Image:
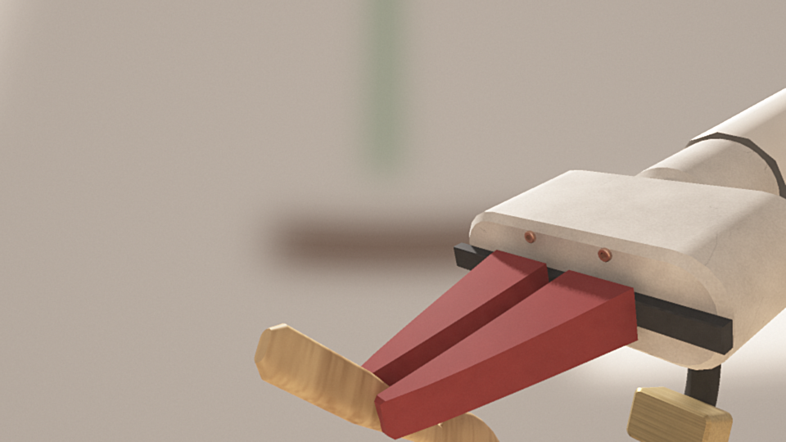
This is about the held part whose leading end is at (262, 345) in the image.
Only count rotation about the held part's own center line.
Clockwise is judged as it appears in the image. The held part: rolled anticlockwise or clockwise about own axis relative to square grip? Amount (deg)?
Anticlockwise, 29.9°
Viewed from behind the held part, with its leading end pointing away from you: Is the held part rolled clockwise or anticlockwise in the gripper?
Clockwise
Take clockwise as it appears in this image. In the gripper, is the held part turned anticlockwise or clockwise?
Anticlockwise
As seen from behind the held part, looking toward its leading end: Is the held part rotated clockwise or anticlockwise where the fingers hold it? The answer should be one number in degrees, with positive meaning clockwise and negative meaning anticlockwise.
29.9
